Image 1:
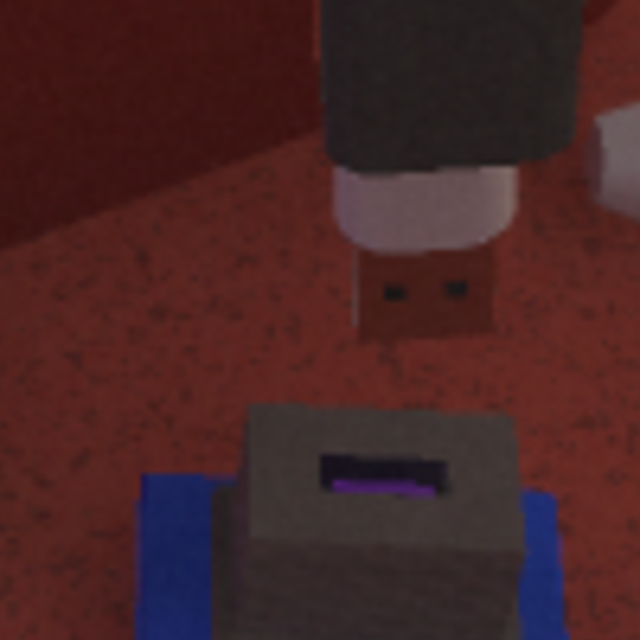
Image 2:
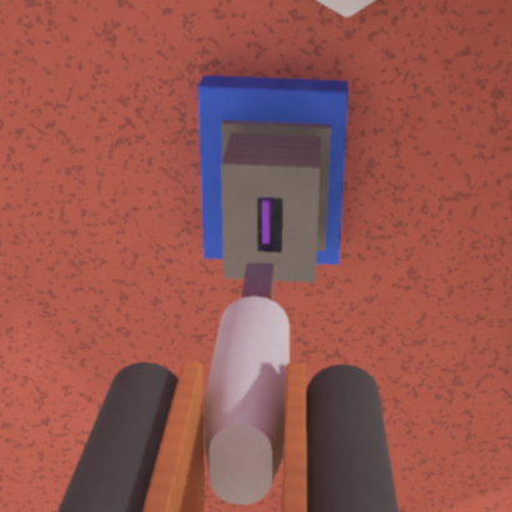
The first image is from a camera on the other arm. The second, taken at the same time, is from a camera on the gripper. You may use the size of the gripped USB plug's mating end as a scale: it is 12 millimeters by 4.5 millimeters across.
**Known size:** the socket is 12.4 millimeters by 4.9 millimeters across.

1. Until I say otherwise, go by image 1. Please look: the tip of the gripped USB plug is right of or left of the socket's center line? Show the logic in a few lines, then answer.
Tip at (423, 325), socket at (384, 475)
Gap along the axis ≈ 18.8 mm
Pushed straight in, it lands at (392, 475)
Its miss has a component of 8.2 px right
Scale that way ≈ 10.51 px/mm
Offset = 8.2 / 10.51 = 0.8 mm
Final answer: Right
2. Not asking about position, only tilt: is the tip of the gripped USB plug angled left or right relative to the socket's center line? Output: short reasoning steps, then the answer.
Tip at (423, 325)
10 mm back along its center line: (425, 235)
If it were straight, that would be at (441, 237)
The difference has a component of 16.6 px left
At about 11.46 px/mm, that's 16.6 / 11.46 = 1.4 mm
Its back end leans asin(1.4 / 10) = 8° that way, so its tip points right
Final answer: Right
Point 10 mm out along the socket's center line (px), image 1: (400, 397)
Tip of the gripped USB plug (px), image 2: (260, 295)
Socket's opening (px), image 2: (269, 225)
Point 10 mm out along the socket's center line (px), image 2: (265, 257)
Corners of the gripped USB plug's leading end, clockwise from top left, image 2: (246, 262), (273, 262), (273, 327), (246, 327)
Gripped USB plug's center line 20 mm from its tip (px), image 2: (250, 378)
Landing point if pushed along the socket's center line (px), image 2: (269, 228)
